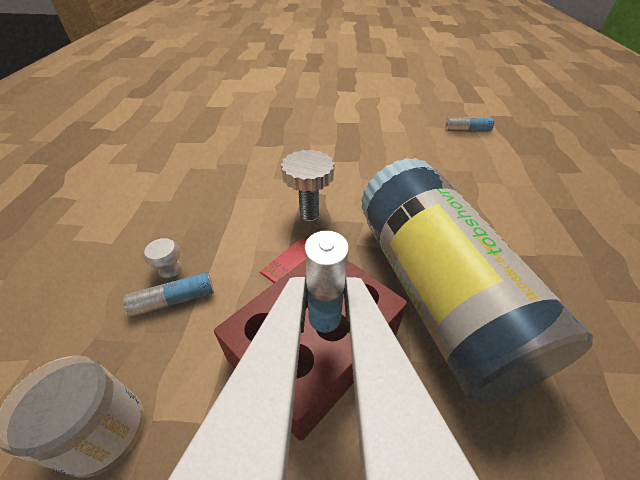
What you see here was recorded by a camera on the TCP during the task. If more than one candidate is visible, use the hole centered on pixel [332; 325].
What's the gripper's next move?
Swing the held cell's back end 4 deg away from the camera, pivoting on its tip. Shift the held cell 3.5 mm right and 8.6 mm away from the camera. Then push it straight in.
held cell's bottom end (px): x=324, y=317
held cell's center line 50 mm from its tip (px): x=326, y=246
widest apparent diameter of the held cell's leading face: 32 px
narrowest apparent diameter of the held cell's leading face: 29 px
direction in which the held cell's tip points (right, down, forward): [-0.02, 0.63, 0.78]
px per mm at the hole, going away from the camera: 1.8
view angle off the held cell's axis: 27 deg
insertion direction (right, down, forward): [-0.01, 0.69, 0.73]
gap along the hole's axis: 21.6 mm
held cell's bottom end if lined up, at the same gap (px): x=333, y=301
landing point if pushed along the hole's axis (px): x=324, y=341
